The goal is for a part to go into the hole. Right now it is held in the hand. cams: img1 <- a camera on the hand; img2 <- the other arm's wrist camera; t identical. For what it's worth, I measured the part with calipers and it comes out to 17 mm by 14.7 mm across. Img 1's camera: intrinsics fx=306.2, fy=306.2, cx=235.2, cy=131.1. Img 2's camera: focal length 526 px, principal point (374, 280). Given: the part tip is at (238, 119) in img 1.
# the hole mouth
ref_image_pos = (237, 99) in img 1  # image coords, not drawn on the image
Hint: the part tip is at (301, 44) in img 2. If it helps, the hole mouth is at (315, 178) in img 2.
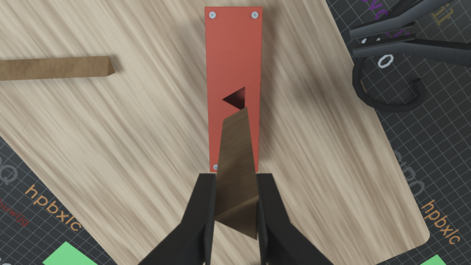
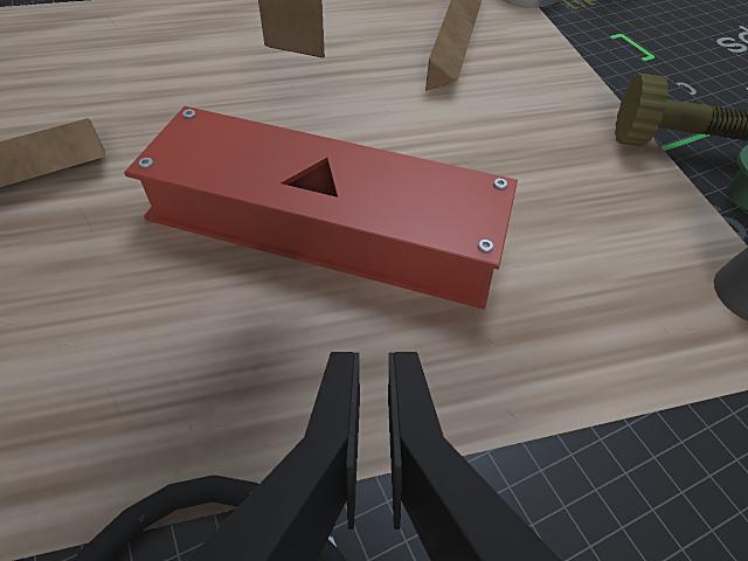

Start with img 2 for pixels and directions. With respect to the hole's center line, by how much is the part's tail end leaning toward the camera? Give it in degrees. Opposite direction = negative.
0
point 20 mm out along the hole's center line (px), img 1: (237, 106)
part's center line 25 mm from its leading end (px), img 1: (239, 133)
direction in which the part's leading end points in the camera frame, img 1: [0.00, -0.34, 0.94]
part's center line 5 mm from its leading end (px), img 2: (300, 26)
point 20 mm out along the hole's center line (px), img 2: (311, 129)
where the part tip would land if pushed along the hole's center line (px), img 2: (312, 180)
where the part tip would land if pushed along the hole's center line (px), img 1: (238, 100)
